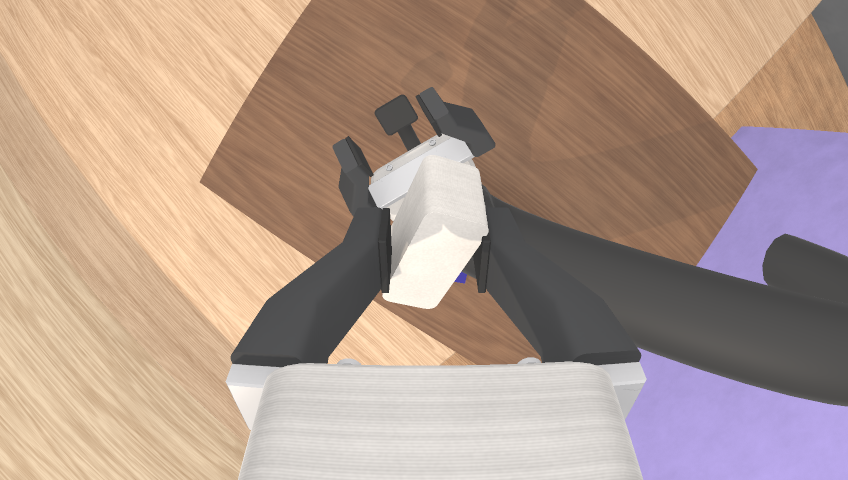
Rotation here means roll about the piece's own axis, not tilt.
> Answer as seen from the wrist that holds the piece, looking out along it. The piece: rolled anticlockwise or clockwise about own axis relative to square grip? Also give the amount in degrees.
20.8° clockwise

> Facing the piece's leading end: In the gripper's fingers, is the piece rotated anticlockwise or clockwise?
anticlockwise
